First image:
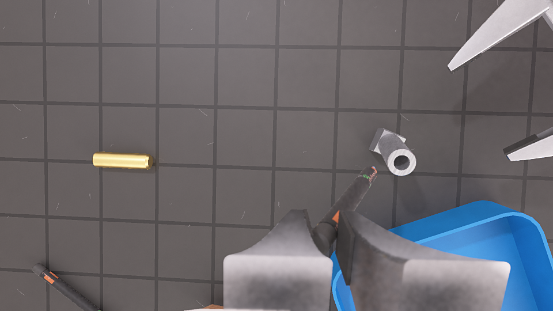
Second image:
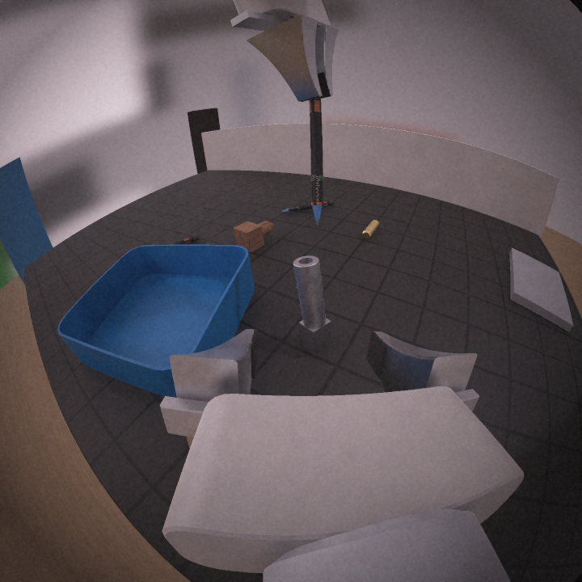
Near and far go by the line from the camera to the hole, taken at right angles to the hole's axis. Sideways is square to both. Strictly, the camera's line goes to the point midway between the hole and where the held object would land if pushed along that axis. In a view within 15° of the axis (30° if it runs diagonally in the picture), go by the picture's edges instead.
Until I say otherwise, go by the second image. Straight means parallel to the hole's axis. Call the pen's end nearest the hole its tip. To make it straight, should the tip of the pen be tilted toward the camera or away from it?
The tip should be tilted 13.5° away from the camera.

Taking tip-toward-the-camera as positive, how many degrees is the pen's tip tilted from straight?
13.5 degrees

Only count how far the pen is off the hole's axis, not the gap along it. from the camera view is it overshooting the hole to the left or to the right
to the right

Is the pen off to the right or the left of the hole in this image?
The right

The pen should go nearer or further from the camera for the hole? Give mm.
Nearer, 15.5 mm.

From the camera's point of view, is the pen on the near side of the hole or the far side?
The far side.

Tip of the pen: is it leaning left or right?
Left.
